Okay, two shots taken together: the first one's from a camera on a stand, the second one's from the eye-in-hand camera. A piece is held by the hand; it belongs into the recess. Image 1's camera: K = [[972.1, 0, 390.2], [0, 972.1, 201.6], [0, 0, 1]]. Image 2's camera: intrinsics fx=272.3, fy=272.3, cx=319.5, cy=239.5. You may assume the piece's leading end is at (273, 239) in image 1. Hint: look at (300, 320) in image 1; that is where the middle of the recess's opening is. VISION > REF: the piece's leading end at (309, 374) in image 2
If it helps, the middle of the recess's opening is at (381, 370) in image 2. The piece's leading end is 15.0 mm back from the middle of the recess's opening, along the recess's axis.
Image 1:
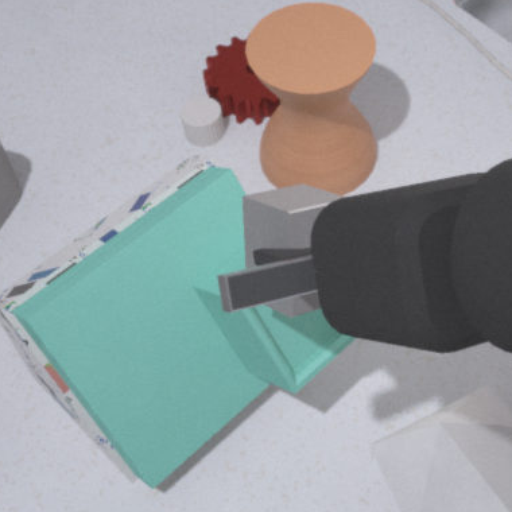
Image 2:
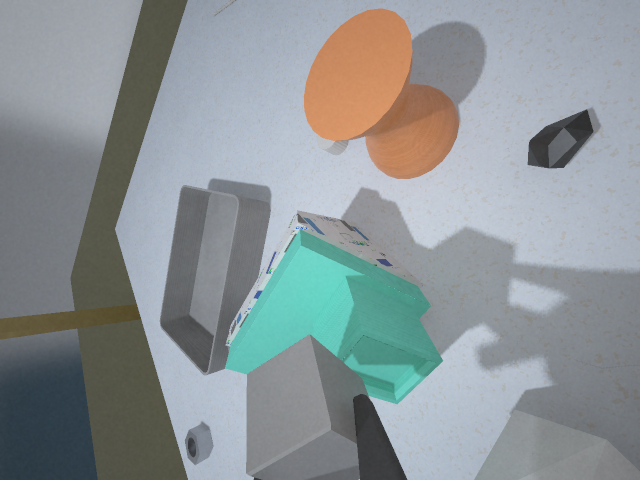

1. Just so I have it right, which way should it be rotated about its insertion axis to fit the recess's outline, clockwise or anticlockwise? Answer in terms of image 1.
Anticlockwise
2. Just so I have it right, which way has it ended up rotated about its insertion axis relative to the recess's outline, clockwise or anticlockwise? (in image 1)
Clockwise
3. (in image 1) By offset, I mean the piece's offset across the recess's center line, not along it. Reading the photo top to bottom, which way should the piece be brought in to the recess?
Toward the bottom
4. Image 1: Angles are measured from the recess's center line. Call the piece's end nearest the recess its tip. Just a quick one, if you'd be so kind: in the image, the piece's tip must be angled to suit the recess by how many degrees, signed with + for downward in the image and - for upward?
+5°
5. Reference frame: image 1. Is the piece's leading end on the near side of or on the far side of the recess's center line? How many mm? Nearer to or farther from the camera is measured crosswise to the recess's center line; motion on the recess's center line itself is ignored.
near side, 31.0 mm
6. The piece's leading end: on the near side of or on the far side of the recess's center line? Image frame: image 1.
near side
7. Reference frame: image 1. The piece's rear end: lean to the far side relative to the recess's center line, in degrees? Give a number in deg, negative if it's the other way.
7
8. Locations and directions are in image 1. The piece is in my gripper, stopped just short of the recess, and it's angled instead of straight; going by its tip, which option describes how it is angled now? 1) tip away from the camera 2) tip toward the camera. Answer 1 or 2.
2
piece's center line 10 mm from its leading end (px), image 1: (289, 245)
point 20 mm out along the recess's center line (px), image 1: (328, 329)
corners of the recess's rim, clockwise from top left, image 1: (251, 303), (302, 260), (345, 335), (298, 378)
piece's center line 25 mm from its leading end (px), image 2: (325, 454)
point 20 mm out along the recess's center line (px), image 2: (396, 415)
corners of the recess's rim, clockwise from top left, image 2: (364, 339), (430, 364), (395, 397), (331, 377)
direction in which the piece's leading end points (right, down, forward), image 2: [-0.22, -0.51, 0.83]
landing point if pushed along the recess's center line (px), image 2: (306, 342)
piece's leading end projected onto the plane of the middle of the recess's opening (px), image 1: (253, 234)
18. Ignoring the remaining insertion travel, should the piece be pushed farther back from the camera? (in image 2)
Yes.
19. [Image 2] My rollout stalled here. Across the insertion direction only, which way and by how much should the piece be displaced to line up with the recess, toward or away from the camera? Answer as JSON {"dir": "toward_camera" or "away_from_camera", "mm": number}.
{"dir": "away_from_camera", "mm": 28.1}
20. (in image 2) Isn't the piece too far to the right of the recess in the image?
No
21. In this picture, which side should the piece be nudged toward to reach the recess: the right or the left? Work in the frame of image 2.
It should be nudged toward the right.
